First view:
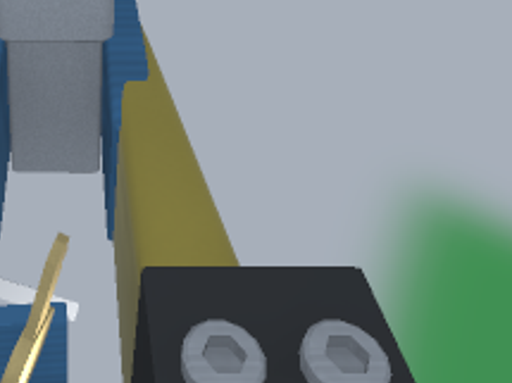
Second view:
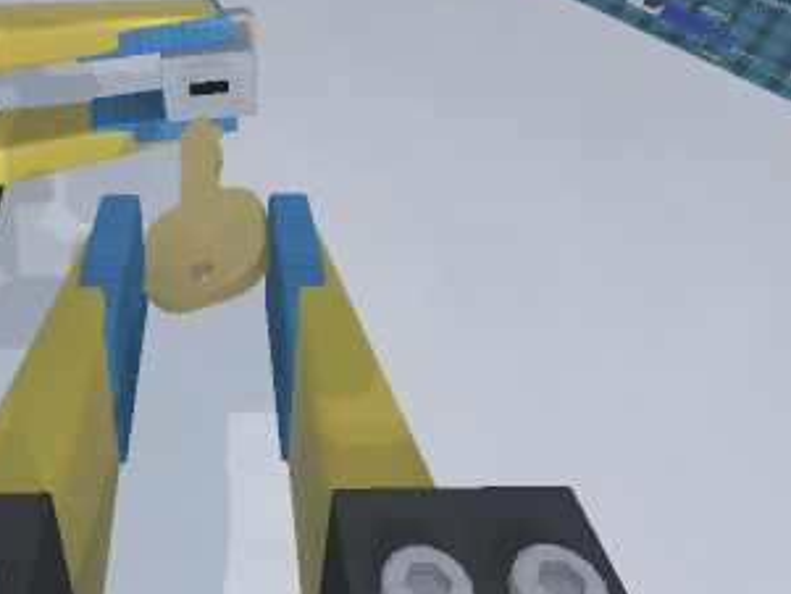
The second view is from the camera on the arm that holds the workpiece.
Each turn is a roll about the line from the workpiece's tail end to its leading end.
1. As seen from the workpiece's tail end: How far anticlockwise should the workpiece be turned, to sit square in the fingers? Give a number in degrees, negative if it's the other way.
-24

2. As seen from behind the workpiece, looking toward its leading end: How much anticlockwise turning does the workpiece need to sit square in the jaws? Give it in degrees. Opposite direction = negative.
-24

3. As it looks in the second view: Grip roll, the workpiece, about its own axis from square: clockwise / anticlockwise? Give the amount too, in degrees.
24 degrees anticlockwise
